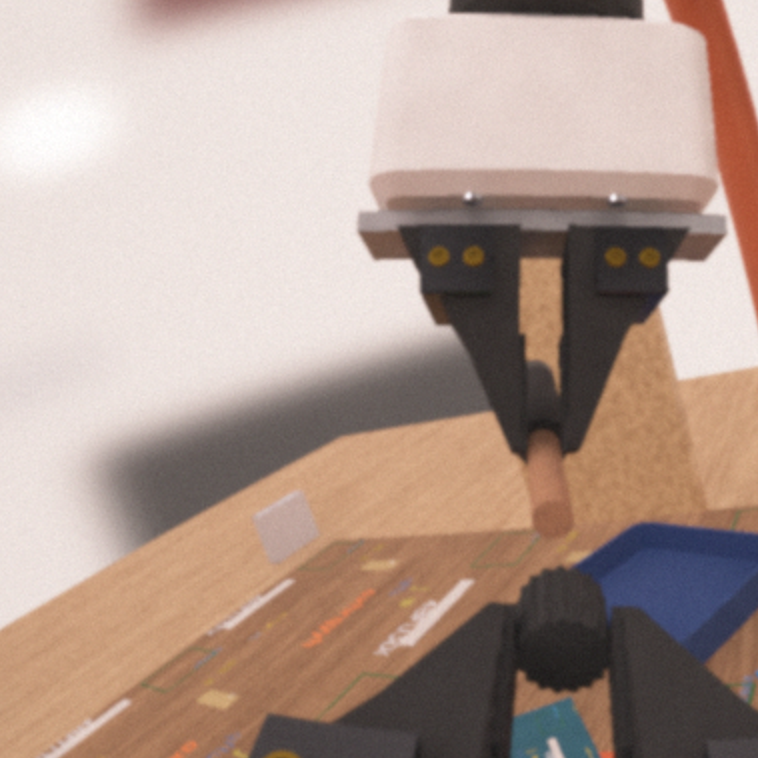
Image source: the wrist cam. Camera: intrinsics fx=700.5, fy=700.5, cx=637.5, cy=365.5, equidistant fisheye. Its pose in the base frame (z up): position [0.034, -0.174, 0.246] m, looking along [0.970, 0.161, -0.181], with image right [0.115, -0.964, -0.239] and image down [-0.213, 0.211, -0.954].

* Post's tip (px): [553, 520]
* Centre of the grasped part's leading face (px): [561, 602]
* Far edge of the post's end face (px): [555, 539]
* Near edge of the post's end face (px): [550, 500]
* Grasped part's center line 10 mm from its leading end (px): [563, 638]
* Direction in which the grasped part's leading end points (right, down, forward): [-0.12, -0.26, 0.96]
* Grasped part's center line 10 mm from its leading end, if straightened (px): [566, 635]
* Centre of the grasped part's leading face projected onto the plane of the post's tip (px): [552, 535]
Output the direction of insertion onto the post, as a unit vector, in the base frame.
[0.96, 0.28, 0.06]
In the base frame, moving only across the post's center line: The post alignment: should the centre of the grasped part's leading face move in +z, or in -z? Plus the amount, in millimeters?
+z, 3.2 mm
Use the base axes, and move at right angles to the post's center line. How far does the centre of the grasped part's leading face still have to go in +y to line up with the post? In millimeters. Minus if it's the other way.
-1.1
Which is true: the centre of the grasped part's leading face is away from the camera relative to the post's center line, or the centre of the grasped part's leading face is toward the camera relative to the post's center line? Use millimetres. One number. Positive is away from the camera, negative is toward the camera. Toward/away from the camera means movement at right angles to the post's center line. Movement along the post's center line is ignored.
3.3
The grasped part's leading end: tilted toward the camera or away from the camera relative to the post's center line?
Toward
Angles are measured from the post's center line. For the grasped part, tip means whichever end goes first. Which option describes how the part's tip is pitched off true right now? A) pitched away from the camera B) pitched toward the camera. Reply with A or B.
B
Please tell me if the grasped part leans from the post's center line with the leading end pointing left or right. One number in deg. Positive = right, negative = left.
3
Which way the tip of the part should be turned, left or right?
It should be turned to the left.
